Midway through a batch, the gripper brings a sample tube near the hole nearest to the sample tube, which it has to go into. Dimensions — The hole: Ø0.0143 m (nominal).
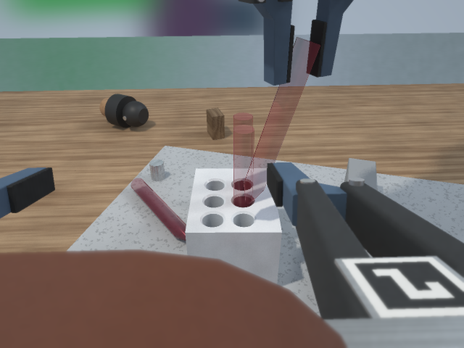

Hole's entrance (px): [243, 218]
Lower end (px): [247, 202]
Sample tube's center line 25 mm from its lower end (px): [260, 168]
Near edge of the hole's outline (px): [243, 225]
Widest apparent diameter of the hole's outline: 21 px
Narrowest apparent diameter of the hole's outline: 14 px
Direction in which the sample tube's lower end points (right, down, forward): [-0.30, 0.88, 0.38]
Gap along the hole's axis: 15.2 mm
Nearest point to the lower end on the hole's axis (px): [243, 200]
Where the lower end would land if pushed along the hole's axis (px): [247, 220]
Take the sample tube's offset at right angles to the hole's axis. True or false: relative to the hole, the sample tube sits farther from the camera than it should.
False
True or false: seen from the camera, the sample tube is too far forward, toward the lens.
True
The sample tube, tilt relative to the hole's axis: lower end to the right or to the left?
Left
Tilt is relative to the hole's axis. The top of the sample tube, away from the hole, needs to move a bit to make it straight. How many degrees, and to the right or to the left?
17° to the left
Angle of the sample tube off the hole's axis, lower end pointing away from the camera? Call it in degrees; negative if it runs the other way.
-10
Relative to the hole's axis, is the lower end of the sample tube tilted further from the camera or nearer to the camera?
Nearer
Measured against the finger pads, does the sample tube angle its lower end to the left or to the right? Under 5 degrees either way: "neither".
Left
